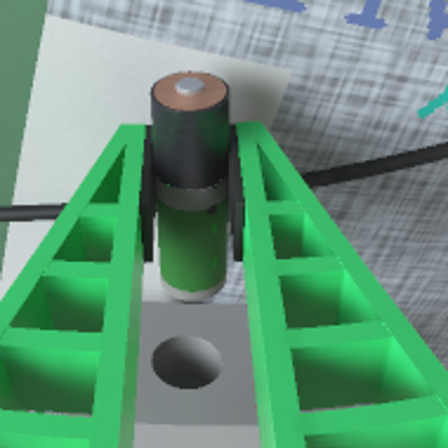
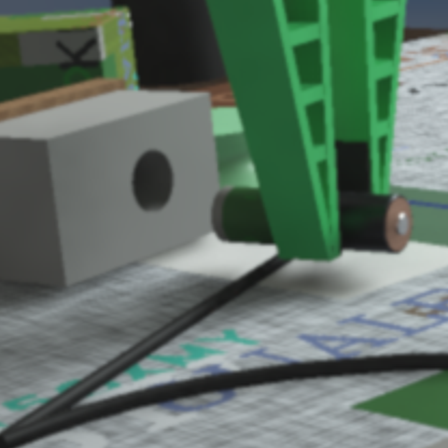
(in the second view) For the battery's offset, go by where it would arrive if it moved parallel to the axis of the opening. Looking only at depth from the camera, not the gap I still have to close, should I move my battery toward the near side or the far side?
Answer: Toward the near side.
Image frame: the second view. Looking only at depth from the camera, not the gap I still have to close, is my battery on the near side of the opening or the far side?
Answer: It's on the far side.
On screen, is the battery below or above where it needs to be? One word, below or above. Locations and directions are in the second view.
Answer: below
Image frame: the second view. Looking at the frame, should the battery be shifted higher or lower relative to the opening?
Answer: Higher
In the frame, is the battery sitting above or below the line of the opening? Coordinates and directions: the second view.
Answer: Below
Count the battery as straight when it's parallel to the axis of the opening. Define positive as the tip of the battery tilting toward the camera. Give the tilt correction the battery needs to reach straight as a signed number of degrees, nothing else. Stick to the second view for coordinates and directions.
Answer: -5
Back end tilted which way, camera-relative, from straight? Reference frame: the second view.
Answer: Away from the camera.
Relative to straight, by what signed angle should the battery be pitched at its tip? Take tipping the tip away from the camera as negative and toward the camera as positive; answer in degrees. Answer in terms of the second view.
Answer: -5°
